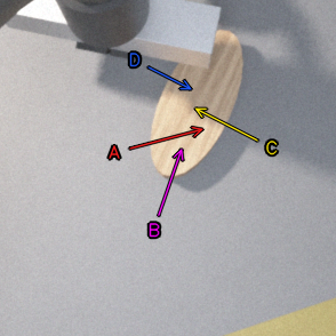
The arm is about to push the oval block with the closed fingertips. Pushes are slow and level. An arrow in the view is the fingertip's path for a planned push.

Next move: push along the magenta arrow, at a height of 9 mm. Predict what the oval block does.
It slides along with almost no turn.
